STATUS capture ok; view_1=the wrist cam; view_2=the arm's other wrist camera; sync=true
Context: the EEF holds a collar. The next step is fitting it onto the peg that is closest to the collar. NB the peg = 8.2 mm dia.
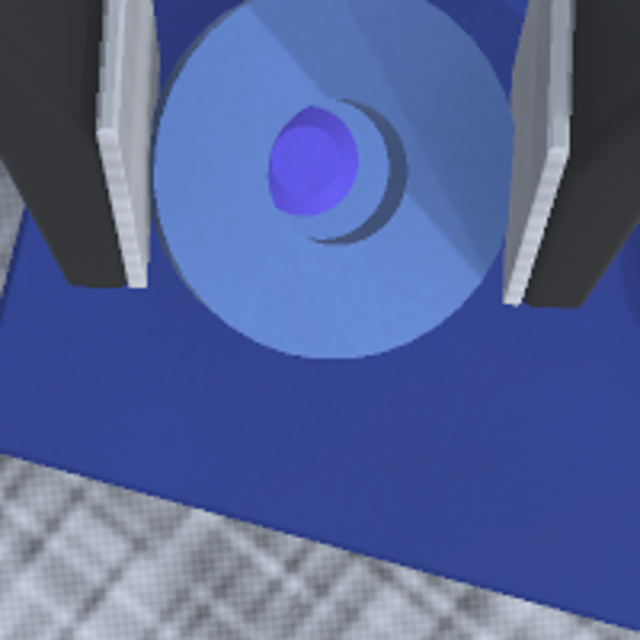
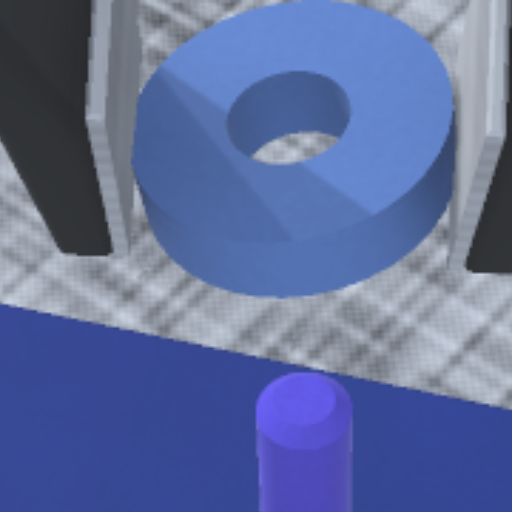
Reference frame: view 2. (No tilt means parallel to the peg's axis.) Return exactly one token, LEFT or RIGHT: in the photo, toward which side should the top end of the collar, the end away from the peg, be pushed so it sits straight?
RIGHT

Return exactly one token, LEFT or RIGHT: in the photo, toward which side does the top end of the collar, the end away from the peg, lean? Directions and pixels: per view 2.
LEFT

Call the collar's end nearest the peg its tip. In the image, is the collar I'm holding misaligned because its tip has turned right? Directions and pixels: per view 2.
Yes
